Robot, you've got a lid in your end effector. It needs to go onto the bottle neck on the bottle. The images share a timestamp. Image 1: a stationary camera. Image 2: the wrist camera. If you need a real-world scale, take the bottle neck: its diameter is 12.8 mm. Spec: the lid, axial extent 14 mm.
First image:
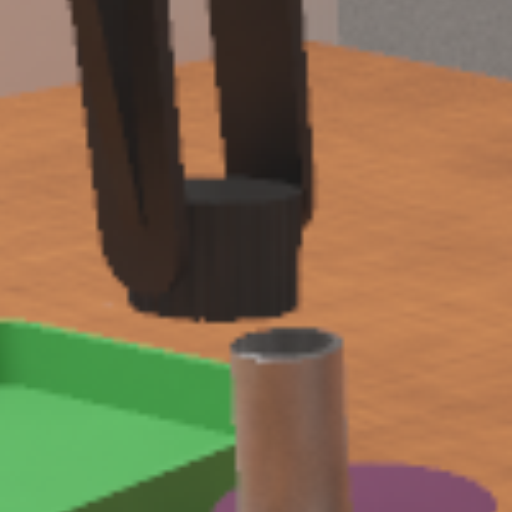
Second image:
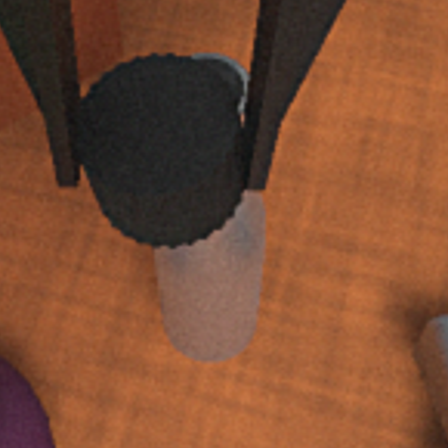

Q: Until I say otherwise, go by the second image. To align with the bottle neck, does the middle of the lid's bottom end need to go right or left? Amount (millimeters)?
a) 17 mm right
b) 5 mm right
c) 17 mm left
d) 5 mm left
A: b
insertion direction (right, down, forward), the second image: [0.04, 0.49, 0.87]
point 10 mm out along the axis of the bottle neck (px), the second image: [206, 44]
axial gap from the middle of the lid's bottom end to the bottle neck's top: 1 mm
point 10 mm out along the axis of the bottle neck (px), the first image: [282, 256]
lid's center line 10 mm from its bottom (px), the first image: [214, 220]
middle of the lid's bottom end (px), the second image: [171, 178]
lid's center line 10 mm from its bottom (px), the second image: [159, 138]
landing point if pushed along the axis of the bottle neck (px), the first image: [214, 313]
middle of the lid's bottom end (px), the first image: [214, 304]
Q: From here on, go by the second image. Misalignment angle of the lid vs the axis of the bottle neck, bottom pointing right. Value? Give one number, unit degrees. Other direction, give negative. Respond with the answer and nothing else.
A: +6
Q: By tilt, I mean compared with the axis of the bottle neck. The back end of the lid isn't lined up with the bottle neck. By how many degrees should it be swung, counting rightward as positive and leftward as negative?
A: +6°
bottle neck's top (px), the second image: [206, 88]
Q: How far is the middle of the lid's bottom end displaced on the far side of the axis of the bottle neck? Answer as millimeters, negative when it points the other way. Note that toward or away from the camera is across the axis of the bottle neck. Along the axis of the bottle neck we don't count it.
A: -15
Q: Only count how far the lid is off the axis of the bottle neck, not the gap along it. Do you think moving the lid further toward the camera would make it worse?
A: Yes
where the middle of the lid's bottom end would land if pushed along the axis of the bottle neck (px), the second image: [171, 182]
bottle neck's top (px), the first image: [286, 342]
